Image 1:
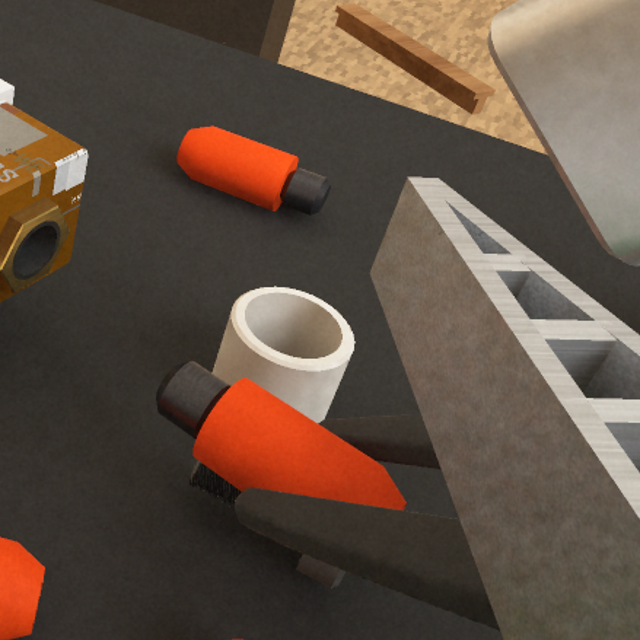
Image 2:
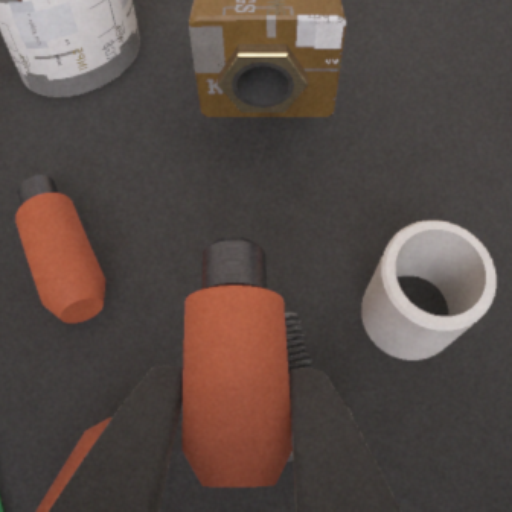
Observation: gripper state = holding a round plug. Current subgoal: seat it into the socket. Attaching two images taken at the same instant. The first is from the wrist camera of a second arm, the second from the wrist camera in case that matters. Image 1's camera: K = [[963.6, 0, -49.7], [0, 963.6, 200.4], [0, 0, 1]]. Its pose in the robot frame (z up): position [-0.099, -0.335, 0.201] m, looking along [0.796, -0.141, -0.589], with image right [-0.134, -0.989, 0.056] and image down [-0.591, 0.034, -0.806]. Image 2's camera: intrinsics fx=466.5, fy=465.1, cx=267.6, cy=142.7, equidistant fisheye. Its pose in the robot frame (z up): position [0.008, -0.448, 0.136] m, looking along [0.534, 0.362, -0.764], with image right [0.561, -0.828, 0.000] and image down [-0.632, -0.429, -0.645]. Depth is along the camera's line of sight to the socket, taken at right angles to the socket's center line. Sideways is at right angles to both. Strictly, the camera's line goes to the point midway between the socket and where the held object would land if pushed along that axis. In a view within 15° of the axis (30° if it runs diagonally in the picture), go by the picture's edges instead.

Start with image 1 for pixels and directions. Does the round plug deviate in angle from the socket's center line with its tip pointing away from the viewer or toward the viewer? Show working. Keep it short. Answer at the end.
Tip at [169, 382]
30 mm back along its center line: [286, 462]
If it were straight, that would be at [283, 465]
The difference has a component of 1.1 px away from the viewer
At about 1.05 px/mm, that's 1.1 / 1.05 = 1.0 mm
Its back end leans asin(1.0 / 30) = 2° that way, so its tip points toward the viewer
Answer: toward
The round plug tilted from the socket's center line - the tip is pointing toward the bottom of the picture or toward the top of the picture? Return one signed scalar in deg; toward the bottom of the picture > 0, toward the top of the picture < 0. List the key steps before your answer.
Tip at [169, 382]
30 mm back along its center line: [286, 462]
If it were straight, that would be at [283, 465]
The difference has a component of 3.9 px toward the top of the picture
At about 4.75 px/mm, that's 3.9 / 4.75 = 0.8 mm
Its back end leans asin(0.8 / 30) = 2° that way, so its tip points toward the bottom of the picture
Answer: 2
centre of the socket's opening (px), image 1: [36, 250]
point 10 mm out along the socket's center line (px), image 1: [65, 270]
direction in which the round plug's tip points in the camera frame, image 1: [-0.70, -0.46, 0.55]
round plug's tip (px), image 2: [233, 246]
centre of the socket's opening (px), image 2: [262, 85]
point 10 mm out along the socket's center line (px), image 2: [262, 110]
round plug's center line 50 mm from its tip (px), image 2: [238, 472]
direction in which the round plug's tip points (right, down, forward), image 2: [-0.04, -0.77, 0.64]
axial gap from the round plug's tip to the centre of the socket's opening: 48.9 mm
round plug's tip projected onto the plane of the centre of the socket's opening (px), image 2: [241, 96]
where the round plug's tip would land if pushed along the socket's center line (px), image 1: [18, 272]
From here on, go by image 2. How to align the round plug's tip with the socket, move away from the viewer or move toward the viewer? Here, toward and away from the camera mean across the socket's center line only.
toward
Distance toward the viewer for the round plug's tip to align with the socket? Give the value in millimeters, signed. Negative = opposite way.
4.5
